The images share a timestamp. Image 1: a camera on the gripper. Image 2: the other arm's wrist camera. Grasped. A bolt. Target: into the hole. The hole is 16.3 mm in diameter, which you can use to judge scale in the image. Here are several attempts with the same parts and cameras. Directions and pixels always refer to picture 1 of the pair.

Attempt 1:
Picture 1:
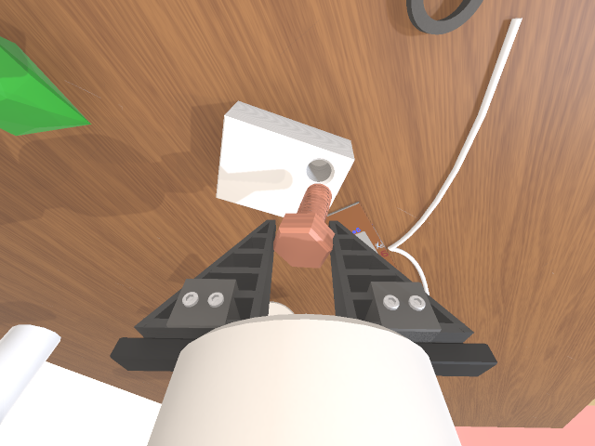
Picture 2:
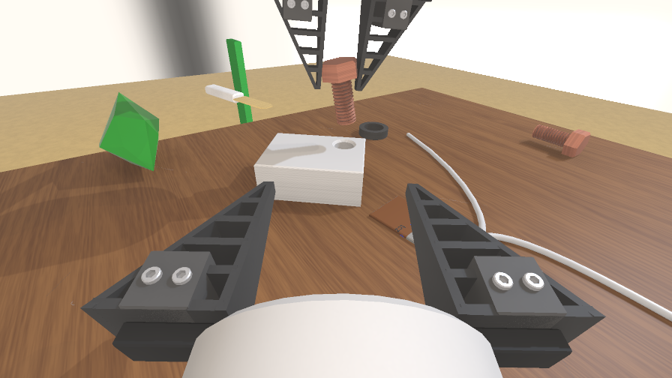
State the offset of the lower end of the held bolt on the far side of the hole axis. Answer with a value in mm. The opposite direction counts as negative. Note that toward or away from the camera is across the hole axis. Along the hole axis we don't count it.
3
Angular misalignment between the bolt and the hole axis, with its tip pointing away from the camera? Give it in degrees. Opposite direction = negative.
1
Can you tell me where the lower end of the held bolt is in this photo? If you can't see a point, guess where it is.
(318, 194)
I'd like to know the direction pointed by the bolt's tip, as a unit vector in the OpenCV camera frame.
[0.25, -0.64, 0.73]

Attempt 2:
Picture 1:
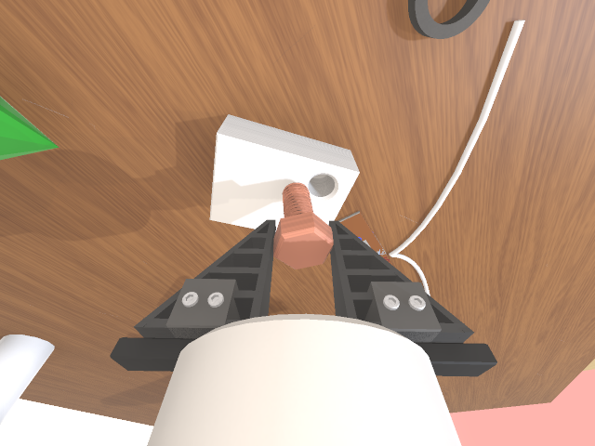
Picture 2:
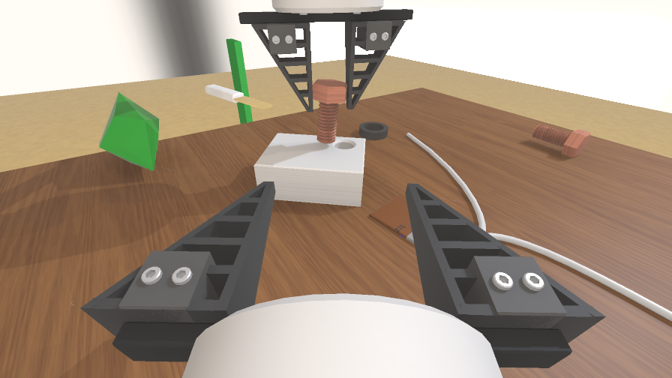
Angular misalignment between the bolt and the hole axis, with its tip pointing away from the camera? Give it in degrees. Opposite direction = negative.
-1
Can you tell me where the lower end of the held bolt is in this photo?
(295, 193)
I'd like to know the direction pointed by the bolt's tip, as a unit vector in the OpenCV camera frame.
[-0.09, -0.66, 0.74]
